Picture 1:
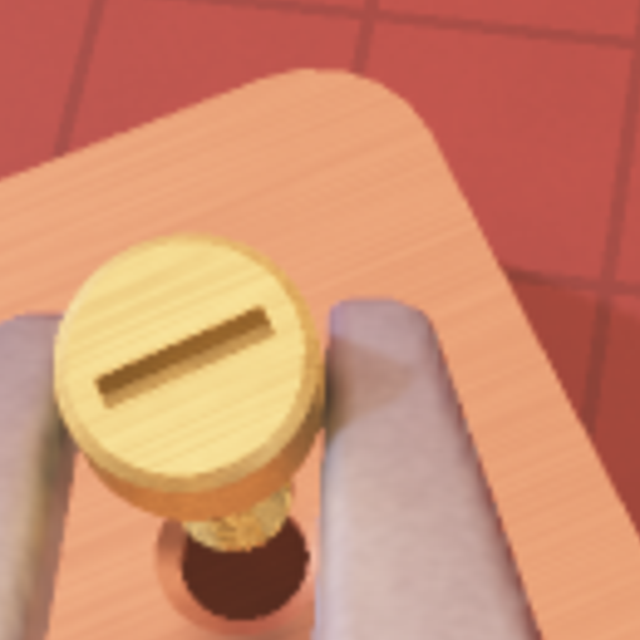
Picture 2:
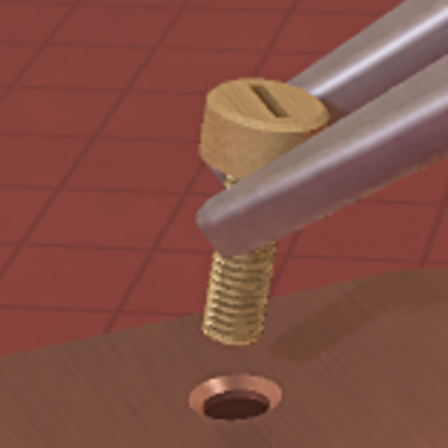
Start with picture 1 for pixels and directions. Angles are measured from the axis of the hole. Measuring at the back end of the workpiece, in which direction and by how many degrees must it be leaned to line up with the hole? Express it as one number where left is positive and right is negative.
-2°
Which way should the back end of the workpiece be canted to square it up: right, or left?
It should be canted right.
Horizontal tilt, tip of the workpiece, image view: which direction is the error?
Right
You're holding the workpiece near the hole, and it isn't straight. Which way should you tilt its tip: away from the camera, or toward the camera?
toward
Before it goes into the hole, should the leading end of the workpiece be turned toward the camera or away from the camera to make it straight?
toward
